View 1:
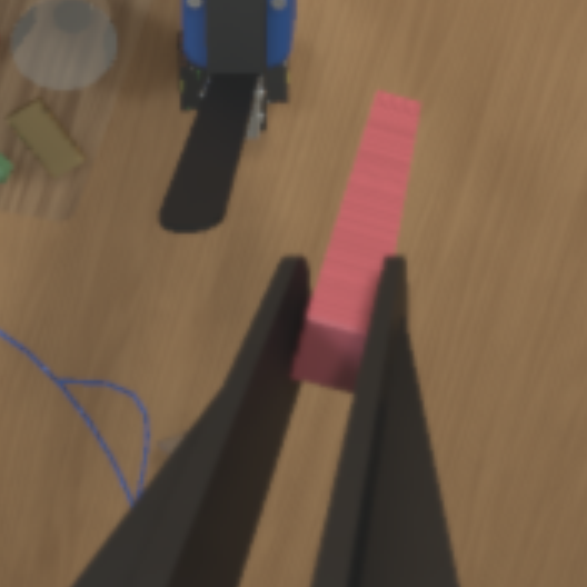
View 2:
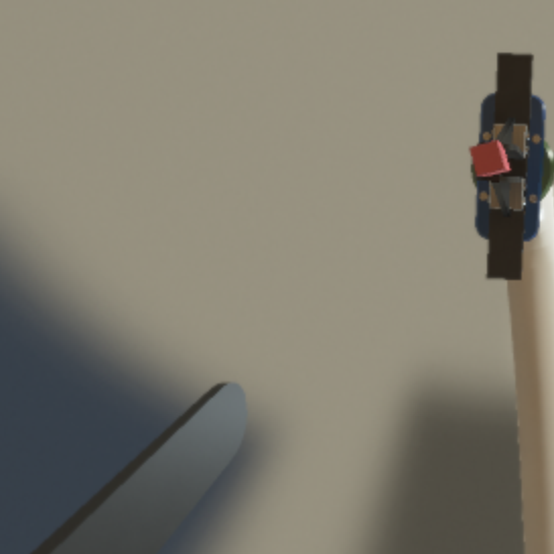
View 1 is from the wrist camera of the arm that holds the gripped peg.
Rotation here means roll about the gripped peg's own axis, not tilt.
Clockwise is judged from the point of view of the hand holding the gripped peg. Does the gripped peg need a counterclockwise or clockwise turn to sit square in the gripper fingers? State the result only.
counterclockwise
